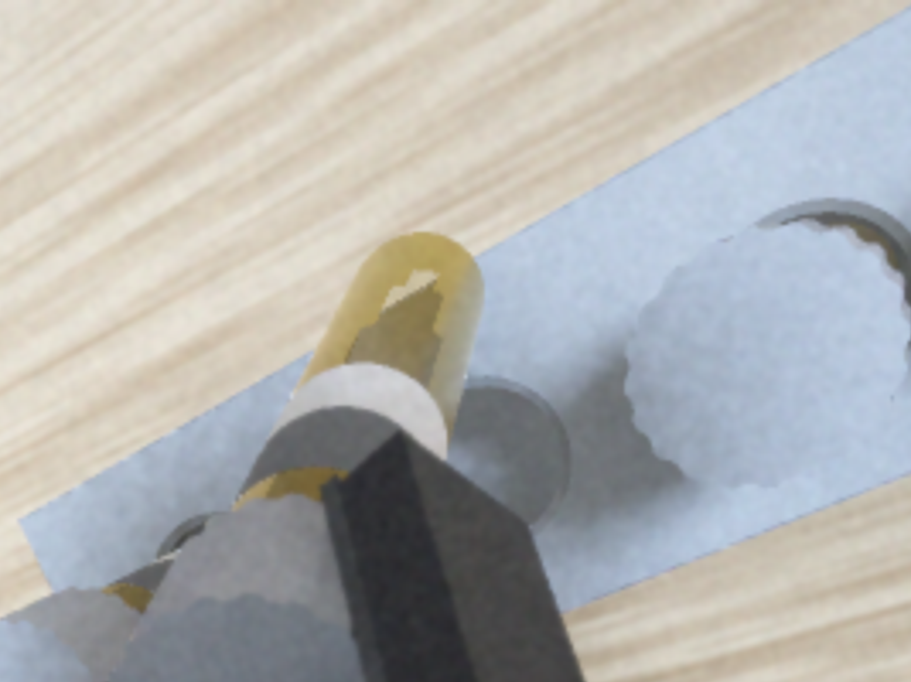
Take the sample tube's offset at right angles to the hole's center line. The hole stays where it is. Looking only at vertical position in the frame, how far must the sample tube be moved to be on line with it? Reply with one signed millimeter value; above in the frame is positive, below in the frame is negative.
-17 mm
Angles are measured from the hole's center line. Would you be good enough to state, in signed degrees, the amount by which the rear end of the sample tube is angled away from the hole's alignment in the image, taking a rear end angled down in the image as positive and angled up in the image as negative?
+11°
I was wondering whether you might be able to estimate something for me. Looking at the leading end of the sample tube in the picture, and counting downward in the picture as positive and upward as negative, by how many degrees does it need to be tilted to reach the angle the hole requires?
+11°
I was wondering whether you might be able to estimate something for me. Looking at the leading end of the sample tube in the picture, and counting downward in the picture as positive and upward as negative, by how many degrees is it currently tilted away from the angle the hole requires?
-11°
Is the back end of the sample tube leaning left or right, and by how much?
Right, 11°
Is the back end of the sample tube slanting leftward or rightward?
It slants rightward.
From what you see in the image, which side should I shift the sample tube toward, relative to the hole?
The right
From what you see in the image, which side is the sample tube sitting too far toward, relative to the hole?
The left
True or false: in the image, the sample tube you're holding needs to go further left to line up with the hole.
False
